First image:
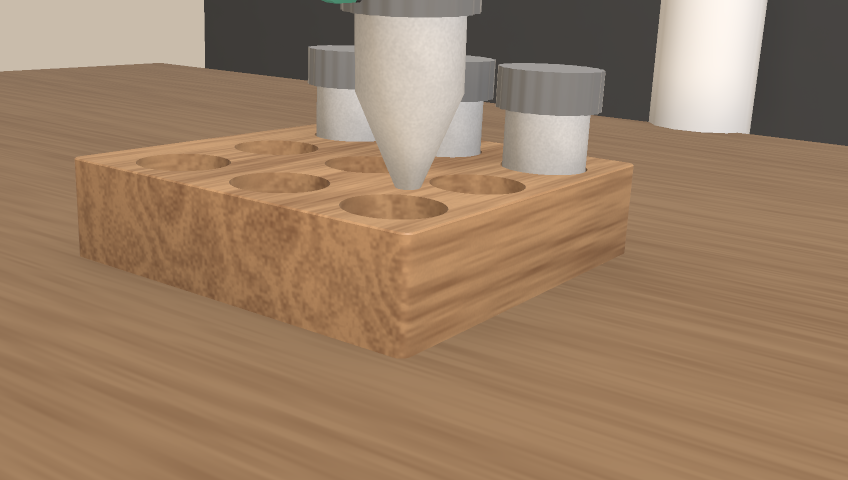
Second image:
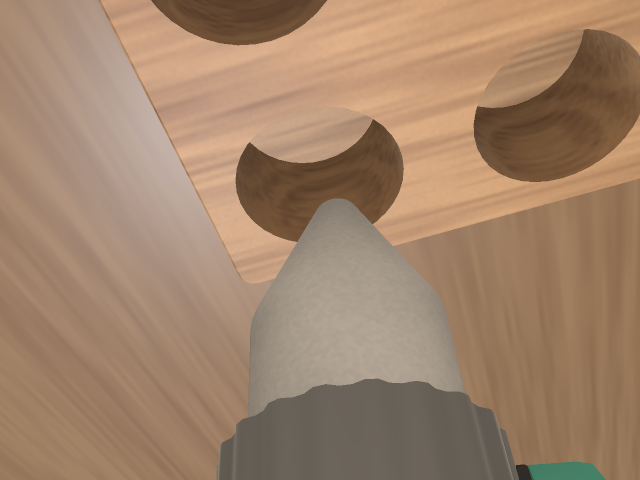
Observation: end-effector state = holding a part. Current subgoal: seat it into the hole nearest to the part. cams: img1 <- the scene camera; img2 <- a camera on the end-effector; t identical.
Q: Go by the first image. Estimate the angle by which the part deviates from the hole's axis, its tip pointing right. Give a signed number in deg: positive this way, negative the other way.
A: +1
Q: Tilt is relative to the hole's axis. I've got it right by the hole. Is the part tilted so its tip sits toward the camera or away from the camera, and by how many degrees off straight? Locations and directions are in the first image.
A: Tip away from the camera, 4°
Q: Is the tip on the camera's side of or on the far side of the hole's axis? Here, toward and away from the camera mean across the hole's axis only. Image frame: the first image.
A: Camera's side
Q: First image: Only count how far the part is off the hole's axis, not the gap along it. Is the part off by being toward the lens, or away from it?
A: Toward the lens, 1.0 mm.
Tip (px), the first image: (407, 186)
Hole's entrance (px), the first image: (393, 206)
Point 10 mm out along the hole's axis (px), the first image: (395, 167)
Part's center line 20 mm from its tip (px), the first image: (409, 107)
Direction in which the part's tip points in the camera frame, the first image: [-0.02, 0.94, 0.33]
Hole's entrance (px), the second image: (320, 180)
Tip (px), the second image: (336, 214)
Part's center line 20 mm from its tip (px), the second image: (346, 308)
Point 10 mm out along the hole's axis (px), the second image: (327, 219)
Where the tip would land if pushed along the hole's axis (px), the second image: (332, 193)
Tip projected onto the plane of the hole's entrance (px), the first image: (407, 207)
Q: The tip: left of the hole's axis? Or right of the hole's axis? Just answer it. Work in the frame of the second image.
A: Right
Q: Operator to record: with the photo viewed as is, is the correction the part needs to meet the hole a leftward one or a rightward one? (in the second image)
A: Leftward
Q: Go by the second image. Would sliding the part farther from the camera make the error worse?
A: Yes
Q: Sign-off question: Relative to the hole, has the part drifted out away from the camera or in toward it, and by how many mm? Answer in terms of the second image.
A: Out away from the camera, 3.1 mm
